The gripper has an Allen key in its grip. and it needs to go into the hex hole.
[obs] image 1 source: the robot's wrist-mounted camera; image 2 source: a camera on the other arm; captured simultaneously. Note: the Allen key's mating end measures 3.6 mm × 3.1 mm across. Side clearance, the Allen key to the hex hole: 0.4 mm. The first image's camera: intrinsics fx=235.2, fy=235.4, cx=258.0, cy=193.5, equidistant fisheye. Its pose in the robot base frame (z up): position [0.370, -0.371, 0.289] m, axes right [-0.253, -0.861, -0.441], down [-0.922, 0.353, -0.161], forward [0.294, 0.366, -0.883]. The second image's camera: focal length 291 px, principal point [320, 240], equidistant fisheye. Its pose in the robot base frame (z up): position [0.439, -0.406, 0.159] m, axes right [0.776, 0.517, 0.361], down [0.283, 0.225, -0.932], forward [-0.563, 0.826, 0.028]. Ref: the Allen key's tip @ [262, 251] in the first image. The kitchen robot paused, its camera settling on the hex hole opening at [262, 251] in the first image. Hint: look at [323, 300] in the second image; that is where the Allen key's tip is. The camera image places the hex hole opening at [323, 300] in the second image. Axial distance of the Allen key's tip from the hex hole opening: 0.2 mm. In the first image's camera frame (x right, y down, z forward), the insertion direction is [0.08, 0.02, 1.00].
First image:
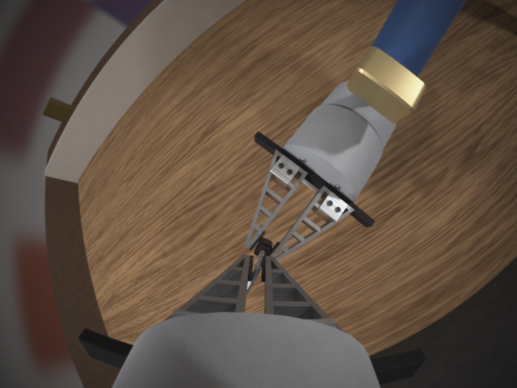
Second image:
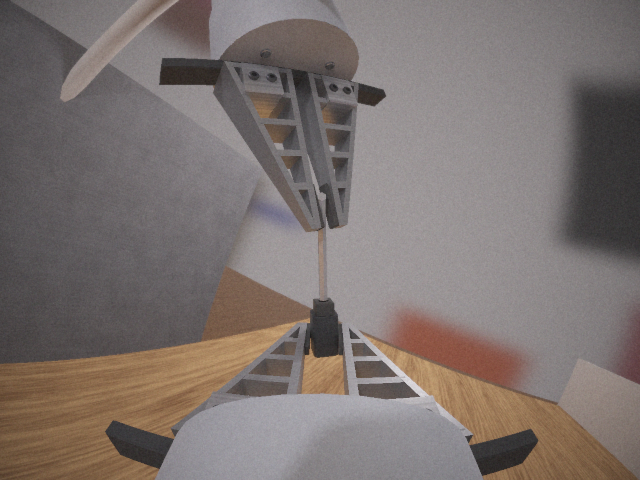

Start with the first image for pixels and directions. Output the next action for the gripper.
It's lined up and straight, so slide it straight in.
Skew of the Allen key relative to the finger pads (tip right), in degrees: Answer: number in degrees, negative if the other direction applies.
4
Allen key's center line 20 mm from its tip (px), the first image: [260, 258]
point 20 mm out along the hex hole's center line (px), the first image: [260, 258]
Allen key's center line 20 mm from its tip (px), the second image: [322, 253]
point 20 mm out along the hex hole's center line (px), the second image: [322, 253]
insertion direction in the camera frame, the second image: [0.02, 1.00, 0.08]
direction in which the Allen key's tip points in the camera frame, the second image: [0.02, 1.00, 0.09]
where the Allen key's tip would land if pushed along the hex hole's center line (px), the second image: [323, 300]
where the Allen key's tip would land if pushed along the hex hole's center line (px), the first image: [262, 251]
